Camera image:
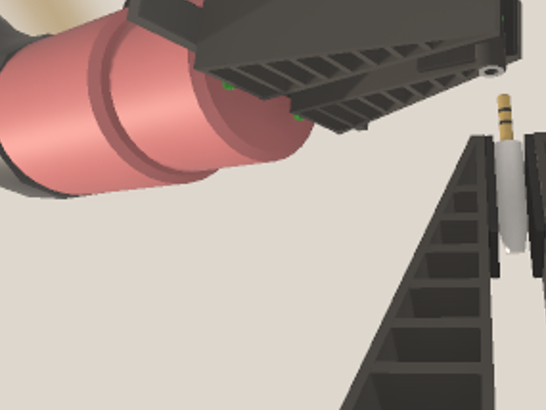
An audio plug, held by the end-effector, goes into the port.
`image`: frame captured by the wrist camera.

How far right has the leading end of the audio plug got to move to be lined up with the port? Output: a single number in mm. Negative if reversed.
-3.0
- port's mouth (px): (491, 71)
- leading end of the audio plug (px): (503, 95)
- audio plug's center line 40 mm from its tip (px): (514, 243)
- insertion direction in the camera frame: [0.00, -0.96, 0.29]
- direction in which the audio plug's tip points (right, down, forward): [-0.02, -0.96, 0.29]
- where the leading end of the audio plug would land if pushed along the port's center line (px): (502, 72)
